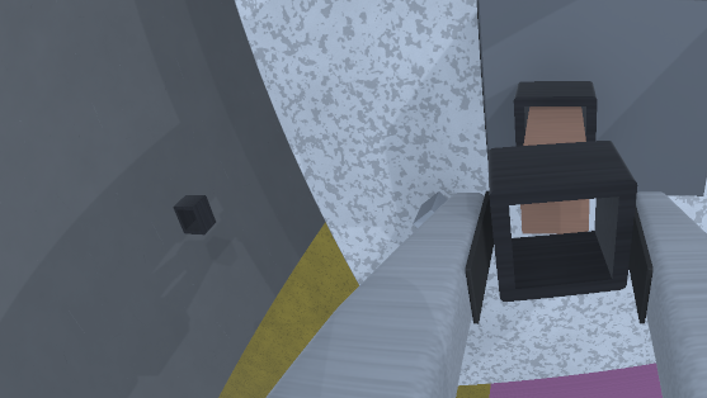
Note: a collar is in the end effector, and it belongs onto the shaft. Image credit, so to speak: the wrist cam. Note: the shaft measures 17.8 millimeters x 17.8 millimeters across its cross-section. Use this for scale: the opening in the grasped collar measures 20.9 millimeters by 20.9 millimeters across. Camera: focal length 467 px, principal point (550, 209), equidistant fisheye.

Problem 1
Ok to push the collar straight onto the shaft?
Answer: No. Tilt the collar's rear end 8° left, pivoting on its leading end. Move the collar 7.9 mm away from the camera. Then push it straight on.
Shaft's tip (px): (555, 205)
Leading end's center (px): (552, 198)
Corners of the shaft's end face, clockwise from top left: (518, 175), (590, 175), (588, 233), (522, 233)
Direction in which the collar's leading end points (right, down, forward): [-0.13, -0.53, 0.83]
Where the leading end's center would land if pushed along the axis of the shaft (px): (552, 178)
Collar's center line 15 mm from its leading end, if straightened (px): (551, 235)
